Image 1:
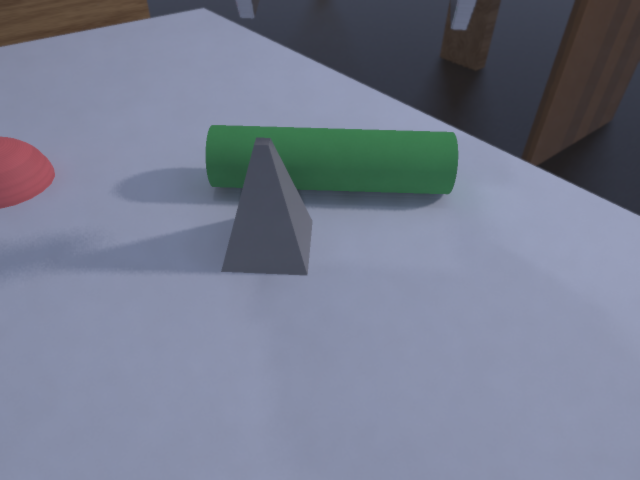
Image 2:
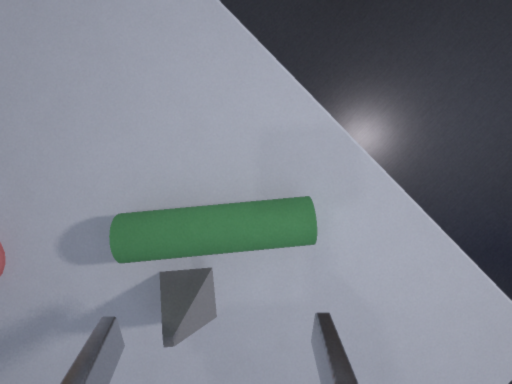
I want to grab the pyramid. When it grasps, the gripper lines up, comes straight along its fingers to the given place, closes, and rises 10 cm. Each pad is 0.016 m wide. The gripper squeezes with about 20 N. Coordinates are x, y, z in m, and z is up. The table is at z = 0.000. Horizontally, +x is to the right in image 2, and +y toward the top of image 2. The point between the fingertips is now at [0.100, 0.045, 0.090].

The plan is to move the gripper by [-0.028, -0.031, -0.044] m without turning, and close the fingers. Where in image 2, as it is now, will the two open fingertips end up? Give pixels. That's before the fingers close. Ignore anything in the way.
[106, 337] and [239, 334]

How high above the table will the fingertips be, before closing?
0.046 m

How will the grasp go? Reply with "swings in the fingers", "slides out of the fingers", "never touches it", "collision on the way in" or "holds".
holds

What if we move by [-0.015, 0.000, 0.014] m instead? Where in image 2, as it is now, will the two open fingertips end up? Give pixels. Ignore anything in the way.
[50, 360] and [274, 355]
